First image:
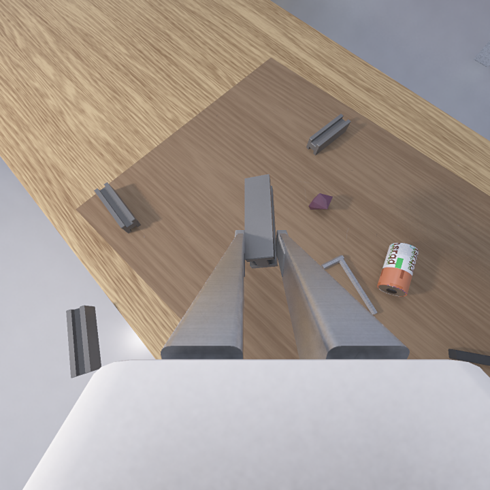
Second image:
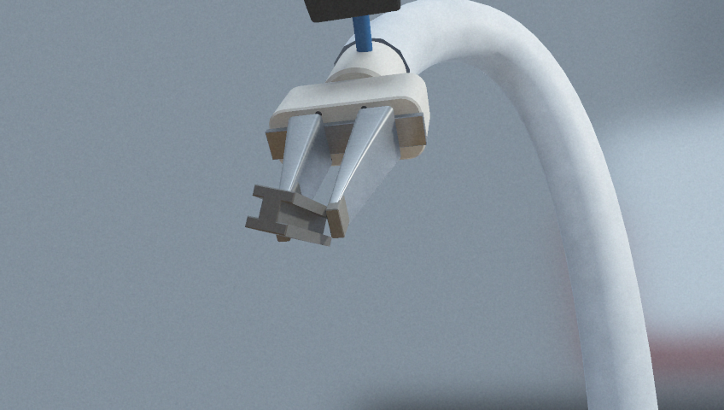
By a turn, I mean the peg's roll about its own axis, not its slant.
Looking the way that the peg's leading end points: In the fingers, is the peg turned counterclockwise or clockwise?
counterclockwise

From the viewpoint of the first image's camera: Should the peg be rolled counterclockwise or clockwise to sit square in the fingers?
clockwise

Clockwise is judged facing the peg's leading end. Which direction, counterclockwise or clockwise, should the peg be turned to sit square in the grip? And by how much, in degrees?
15° counterclockwise

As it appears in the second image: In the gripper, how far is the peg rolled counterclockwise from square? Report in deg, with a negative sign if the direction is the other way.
-15
